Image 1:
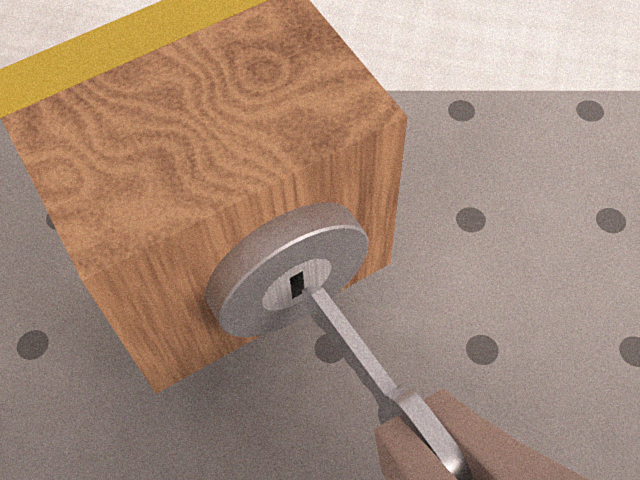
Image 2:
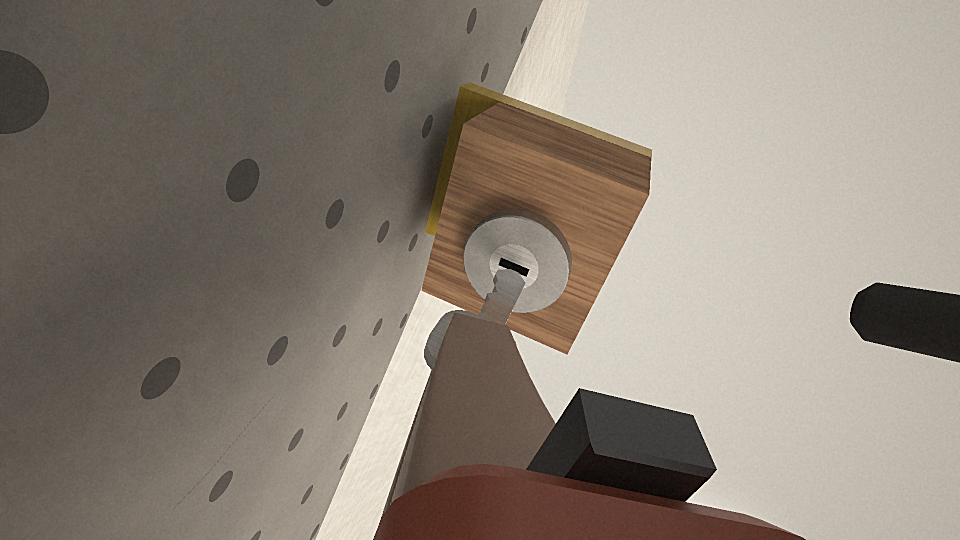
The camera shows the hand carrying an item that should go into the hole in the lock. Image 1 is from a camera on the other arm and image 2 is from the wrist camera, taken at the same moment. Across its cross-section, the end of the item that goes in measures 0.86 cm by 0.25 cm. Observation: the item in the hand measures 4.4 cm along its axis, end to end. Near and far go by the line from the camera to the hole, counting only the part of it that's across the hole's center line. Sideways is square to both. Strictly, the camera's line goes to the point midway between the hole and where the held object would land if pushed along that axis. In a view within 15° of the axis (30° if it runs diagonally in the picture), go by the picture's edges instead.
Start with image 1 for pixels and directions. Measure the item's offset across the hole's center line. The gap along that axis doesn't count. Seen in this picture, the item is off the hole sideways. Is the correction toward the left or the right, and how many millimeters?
Toward the left, 1.1 mm
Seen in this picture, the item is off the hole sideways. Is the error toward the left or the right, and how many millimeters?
Toward the right, 1.1 mm
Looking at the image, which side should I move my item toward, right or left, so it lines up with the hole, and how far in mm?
Left, 1.1 mm
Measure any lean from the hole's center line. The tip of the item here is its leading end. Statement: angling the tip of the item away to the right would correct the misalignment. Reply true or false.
true
